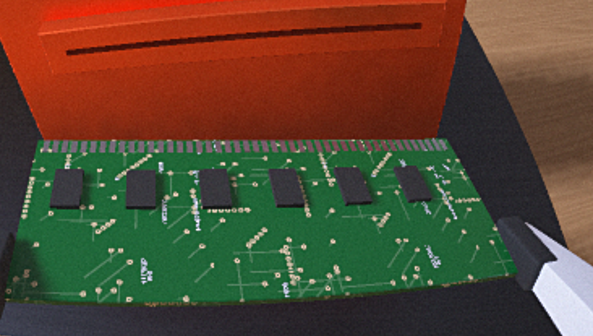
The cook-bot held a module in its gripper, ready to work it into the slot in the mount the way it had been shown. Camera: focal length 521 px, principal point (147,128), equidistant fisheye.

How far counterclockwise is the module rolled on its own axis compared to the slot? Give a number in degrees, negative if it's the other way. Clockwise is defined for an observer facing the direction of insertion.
-11
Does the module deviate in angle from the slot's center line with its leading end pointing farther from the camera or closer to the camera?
farther
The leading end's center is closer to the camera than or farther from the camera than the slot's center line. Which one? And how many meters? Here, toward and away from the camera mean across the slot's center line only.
farther, 0.006 m
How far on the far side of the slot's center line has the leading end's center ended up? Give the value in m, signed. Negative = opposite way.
0.006
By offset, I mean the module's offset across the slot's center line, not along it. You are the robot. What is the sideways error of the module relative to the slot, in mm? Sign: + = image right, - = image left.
+2 mm
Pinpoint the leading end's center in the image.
(258,142)
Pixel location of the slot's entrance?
(243,36)
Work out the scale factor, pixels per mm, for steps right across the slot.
3.9
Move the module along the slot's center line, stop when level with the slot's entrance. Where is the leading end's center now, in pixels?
(251,54)
